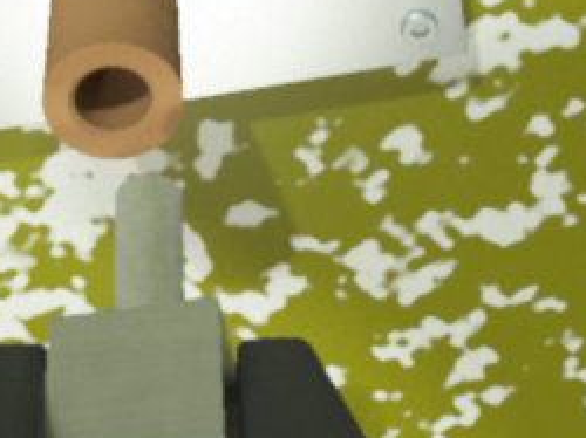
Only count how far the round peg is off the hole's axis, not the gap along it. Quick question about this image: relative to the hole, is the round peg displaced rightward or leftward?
It's displaced rightward.
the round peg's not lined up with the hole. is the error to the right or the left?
to the right
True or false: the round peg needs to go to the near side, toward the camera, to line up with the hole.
False
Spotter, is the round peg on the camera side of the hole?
Yes
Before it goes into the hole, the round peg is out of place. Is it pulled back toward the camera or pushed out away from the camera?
Pulled back
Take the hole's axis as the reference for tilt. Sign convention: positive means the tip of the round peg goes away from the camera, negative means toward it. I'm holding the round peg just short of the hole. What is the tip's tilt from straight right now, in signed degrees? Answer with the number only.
-9
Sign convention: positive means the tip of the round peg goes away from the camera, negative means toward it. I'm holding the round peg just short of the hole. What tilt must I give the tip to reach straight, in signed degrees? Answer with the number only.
9
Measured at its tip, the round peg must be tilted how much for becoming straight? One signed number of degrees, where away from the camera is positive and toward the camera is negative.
+9°
